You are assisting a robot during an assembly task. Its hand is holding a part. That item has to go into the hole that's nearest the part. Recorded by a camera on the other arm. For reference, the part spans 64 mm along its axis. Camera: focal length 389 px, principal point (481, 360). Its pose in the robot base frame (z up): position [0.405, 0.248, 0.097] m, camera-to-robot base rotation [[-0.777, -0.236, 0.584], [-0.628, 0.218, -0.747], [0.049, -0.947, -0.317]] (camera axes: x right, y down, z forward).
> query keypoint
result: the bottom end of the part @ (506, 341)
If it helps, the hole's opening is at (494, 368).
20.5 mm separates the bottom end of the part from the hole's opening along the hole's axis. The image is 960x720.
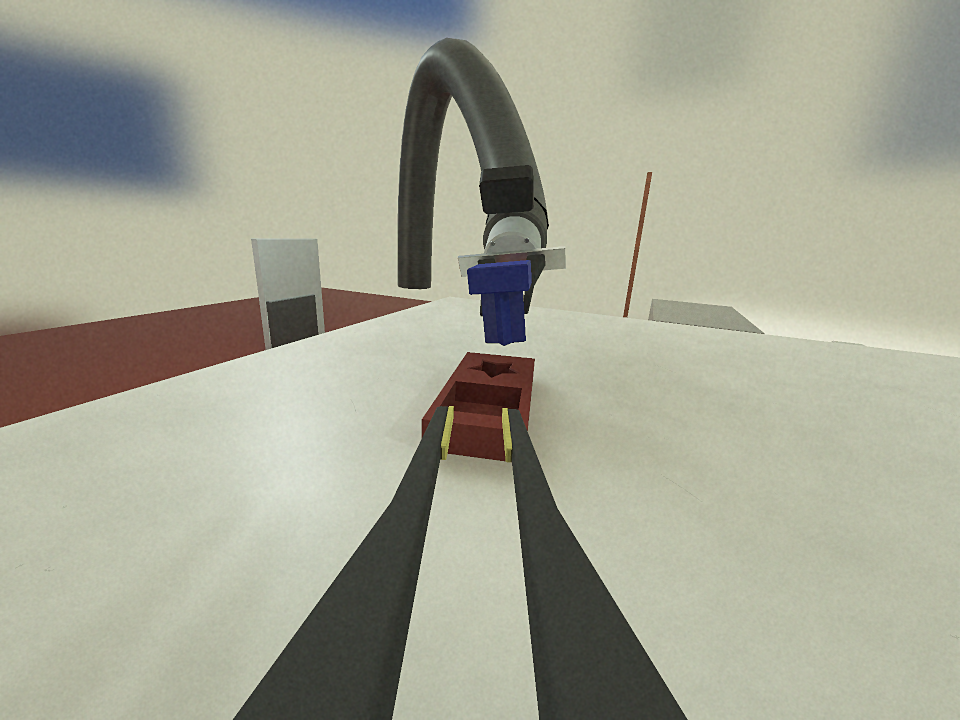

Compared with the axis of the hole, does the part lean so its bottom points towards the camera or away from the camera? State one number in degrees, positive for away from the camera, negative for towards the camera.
-0.7
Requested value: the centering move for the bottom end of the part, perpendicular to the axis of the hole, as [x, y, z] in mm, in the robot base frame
[-0.6, 14.6, 0.0]
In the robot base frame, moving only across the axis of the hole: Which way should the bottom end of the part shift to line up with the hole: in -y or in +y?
+y
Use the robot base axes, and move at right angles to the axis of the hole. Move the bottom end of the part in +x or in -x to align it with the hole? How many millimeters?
1 mm -x
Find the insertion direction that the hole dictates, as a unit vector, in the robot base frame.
[0.00, 0.00, -1.00]
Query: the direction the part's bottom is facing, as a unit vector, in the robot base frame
[-0.12, -0.07, -0.99]
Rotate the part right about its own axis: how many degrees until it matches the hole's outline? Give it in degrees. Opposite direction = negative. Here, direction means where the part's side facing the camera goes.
0.3
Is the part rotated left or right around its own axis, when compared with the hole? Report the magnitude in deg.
0.3 degrees left
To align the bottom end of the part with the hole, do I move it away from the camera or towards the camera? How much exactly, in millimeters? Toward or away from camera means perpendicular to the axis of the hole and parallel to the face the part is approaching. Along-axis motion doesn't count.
Can't tell exactly from this view: somewhere between 15 mm towards and 4 mm towards. I'd look again from closer, or from another side.
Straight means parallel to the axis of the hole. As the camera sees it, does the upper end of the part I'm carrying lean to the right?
No
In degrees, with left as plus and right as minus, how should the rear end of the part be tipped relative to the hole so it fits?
-8.2°
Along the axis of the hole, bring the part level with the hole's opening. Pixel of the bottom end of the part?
(504, 363)
